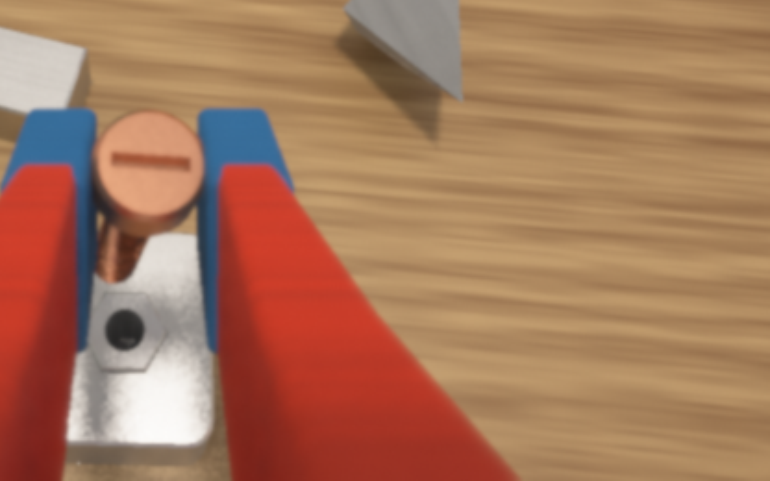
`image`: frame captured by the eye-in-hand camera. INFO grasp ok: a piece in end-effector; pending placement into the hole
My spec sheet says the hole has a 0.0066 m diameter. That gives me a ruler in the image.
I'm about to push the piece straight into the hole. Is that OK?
Not yet. Swing the piece's tail end 7° left, pivoting on its tip. Shift the piece 0.6 mm right and 0.7 mm up in the image. Then slide it straight in.
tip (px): (114, 261)
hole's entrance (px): (124, 330)
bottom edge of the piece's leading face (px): (113, 284)
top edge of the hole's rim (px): (125, 308)
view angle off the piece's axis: 16°
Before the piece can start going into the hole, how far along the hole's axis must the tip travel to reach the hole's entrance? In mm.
Can't tell exactly when looking along the axis: about 30 to 48 mm. A look from the side would help.
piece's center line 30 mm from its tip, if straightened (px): (105, 175)
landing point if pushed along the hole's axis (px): (121, 334)
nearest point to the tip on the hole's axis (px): (118, 255)
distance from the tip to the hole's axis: 0.9 mm
